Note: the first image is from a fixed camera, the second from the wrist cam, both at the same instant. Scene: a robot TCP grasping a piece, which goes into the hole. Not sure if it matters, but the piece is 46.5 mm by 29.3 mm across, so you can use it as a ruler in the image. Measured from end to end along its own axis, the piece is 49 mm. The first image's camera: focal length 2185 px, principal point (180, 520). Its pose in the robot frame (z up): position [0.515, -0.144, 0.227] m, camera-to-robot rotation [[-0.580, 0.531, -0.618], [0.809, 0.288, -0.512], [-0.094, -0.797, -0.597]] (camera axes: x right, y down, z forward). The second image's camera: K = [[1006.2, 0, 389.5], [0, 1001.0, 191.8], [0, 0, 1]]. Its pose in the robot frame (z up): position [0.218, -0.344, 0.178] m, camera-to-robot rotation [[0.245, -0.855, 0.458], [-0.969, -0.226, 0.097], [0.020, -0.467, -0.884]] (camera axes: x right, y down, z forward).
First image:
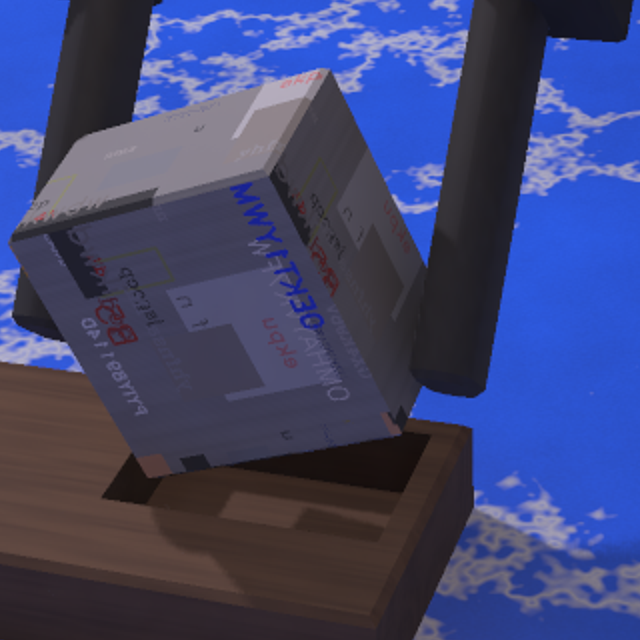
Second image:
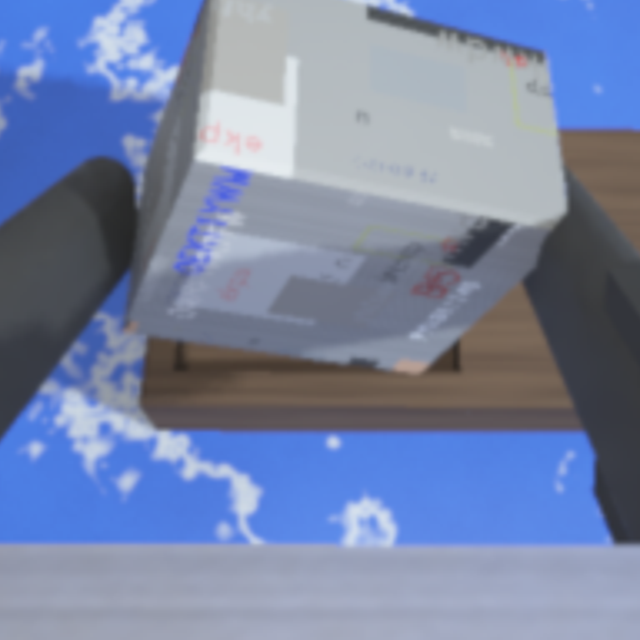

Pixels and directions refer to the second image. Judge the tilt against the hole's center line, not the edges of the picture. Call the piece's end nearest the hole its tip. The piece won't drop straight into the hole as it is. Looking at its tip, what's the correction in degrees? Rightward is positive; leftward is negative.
+21°

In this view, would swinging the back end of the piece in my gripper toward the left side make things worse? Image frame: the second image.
No

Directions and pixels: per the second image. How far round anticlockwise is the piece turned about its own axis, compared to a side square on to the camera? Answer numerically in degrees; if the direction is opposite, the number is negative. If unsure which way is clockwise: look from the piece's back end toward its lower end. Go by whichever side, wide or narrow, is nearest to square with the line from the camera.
26

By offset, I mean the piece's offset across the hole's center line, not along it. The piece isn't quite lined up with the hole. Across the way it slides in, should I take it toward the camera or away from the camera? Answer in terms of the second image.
away

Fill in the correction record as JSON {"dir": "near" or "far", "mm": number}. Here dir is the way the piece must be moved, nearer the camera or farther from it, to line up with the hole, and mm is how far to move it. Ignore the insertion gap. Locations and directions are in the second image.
{"dir": "far", "mm": 1.1}

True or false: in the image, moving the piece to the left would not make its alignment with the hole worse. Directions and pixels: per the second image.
False

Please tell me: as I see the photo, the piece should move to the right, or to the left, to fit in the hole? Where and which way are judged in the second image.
To the right
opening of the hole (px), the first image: (267, 466)
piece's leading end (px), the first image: (301, 403)
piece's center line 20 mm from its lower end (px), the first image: (247, 304)
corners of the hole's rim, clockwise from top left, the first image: (168, 398), (431, 434), (377, 542), (100, 498)
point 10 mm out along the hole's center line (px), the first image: (263, 416)
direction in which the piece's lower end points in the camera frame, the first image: [0.45, 0.75, 0.49]
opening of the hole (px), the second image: (320, 287)
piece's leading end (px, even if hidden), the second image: (280, 271)
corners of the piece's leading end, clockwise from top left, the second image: (149, 173), (406, 222), (411, 369), (128, 329)
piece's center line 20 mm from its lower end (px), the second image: (319, 209)
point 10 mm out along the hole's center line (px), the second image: (317, 264)
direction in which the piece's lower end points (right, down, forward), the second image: [-0.37, 0.51, 0.78]
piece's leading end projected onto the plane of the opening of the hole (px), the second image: (285, 299)
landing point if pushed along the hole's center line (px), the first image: (305, 464)

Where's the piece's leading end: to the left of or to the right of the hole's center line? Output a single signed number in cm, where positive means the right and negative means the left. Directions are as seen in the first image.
0.63

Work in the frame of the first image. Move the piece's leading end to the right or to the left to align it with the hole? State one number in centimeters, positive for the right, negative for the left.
-0.63

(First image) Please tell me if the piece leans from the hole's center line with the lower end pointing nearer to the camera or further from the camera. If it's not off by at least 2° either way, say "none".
nearer

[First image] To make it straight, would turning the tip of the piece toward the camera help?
No
